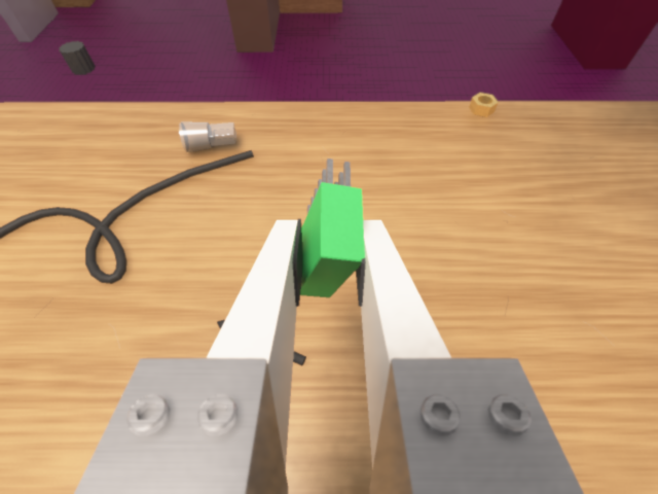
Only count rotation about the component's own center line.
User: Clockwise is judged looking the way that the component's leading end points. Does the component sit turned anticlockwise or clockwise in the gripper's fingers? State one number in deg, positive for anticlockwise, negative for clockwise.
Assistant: -15
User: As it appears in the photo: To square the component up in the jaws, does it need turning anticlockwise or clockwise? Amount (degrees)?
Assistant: anticlockwise, 15°
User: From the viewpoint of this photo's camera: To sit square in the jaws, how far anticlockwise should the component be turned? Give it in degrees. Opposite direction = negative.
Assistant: 15
